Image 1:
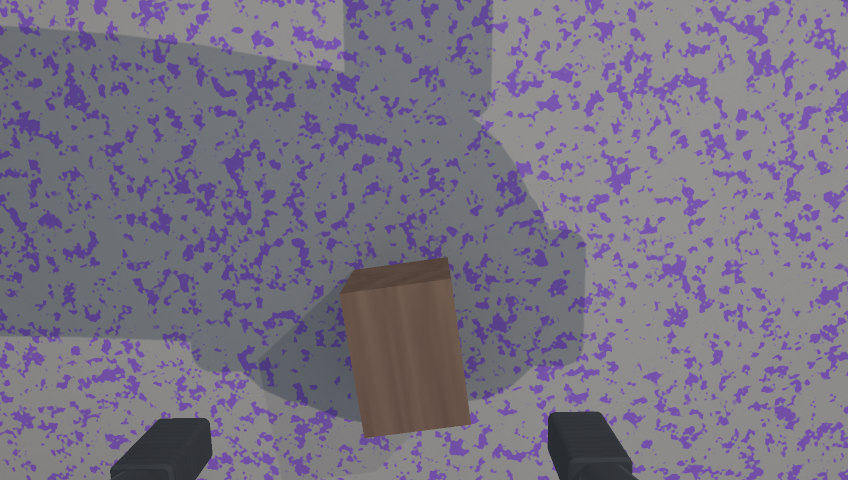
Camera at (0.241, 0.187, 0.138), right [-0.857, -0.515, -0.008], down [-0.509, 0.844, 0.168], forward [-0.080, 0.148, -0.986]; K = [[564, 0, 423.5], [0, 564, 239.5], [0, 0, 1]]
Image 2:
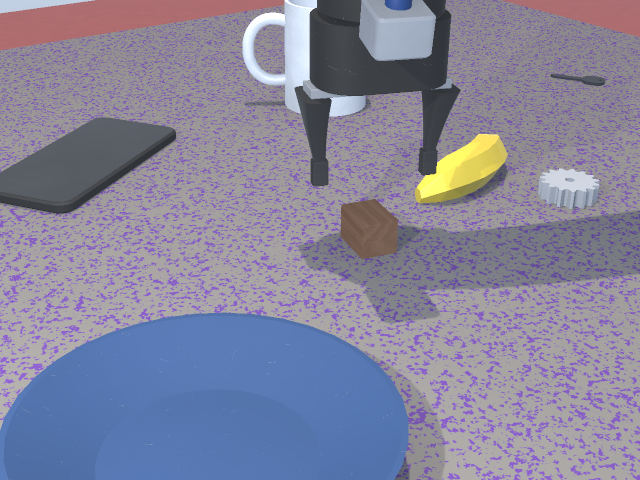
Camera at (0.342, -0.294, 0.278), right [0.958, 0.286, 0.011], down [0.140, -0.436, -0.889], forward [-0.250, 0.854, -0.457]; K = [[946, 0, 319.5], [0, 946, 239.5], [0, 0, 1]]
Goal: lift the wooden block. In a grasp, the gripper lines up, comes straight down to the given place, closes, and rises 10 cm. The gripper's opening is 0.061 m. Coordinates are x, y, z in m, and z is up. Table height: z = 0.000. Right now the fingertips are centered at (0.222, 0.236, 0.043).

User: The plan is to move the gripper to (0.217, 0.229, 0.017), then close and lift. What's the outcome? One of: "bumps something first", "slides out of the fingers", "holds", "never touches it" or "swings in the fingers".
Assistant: holds

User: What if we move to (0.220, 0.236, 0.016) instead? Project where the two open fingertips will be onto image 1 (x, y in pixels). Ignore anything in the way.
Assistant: (260, 380) and (527, 375)

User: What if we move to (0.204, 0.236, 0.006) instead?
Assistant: (329, 395) and (575, 391)
